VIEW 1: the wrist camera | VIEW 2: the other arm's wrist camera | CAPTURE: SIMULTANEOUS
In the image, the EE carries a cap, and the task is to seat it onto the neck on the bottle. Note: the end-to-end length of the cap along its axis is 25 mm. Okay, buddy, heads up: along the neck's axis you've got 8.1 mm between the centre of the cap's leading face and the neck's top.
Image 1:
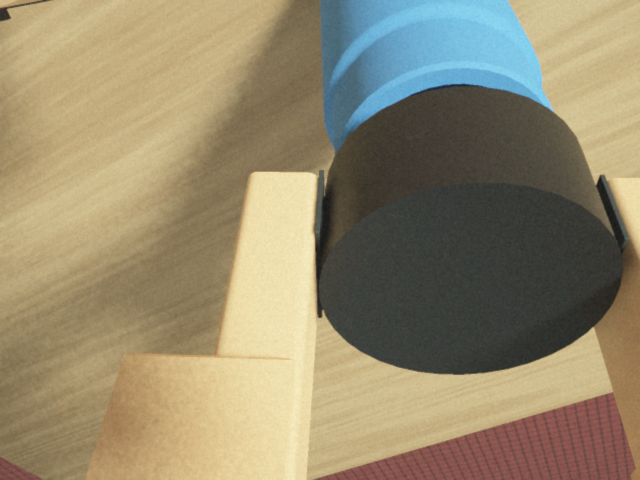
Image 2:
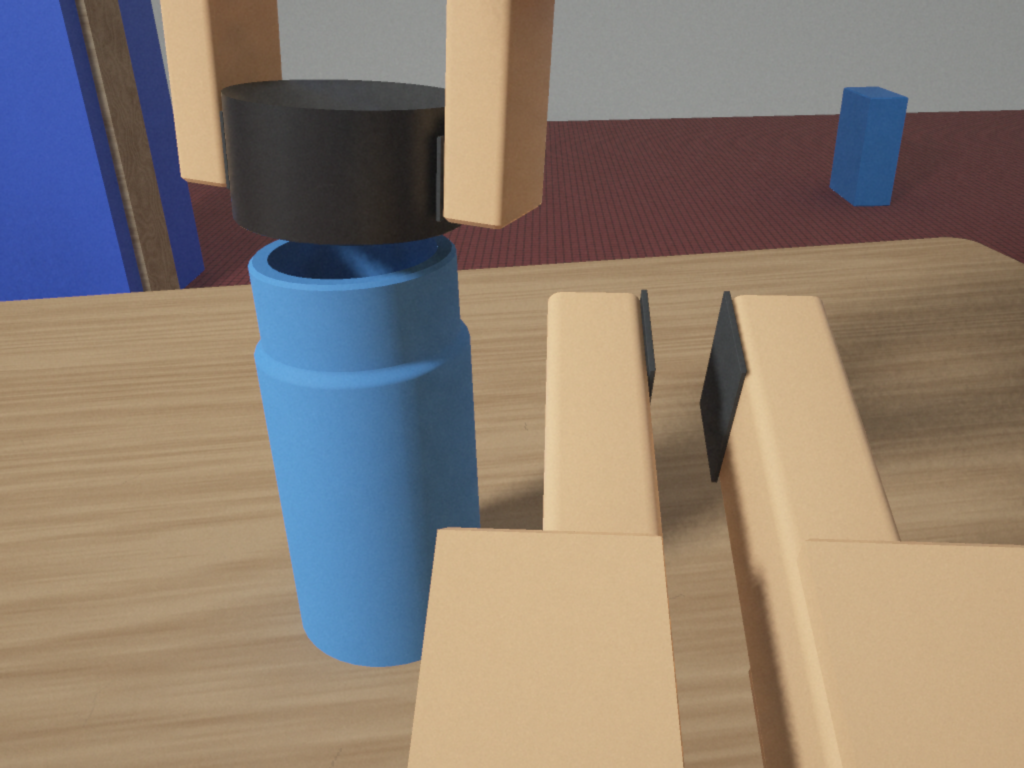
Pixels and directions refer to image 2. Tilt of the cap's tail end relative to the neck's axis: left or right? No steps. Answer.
right
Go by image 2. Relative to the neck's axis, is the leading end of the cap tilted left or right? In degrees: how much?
left, 4 degrees
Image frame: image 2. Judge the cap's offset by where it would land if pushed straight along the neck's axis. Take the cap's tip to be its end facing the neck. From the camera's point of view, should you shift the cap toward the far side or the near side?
The near side
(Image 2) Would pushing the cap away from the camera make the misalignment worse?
Yes
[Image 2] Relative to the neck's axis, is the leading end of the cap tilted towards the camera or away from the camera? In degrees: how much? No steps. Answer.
0 degrees
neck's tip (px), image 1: (446,165)
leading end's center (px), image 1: (452,195)
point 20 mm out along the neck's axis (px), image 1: (463,231)
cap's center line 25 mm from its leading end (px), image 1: (465,293)
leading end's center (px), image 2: (352,213)
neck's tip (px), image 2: (353,251)
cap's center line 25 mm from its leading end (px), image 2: (348,93)
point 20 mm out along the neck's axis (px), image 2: (342,159)
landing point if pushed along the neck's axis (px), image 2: (356,249)
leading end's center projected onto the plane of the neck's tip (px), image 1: (445,170)
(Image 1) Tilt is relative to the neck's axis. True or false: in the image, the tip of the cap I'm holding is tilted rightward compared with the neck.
True
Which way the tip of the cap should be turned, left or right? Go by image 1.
It should be turned to the left.
